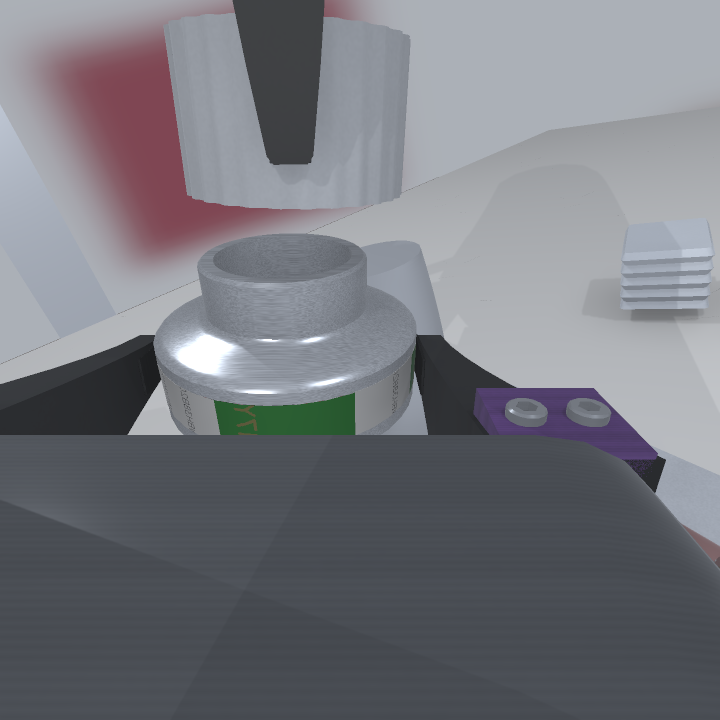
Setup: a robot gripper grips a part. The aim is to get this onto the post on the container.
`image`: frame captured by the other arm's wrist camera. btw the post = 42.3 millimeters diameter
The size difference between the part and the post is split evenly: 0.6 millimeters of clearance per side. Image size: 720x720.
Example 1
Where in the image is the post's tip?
[283, 254]

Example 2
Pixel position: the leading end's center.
[296, 191]

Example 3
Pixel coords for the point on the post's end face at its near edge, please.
[284, 282]

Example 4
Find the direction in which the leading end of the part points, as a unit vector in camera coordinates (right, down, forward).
[-0.02, 0.89, 0.46]

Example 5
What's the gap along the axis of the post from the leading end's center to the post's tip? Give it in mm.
16 mm

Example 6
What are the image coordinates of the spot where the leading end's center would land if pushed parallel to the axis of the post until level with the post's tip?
[301, 256]

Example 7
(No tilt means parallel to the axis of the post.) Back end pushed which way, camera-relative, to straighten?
Toward the camera.

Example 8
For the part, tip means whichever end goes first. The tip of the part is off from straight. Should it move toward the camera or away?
away

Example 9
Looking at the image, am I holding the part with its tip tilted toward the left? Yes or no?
Yes

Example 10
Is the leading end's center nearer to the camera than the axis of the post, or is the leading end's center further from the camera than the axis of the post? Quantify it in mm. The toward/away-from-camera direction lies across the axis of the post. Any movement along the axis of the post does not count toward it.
2 mm nearer

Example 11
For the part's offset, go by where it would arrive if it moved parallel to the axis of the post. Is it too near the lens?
Yes
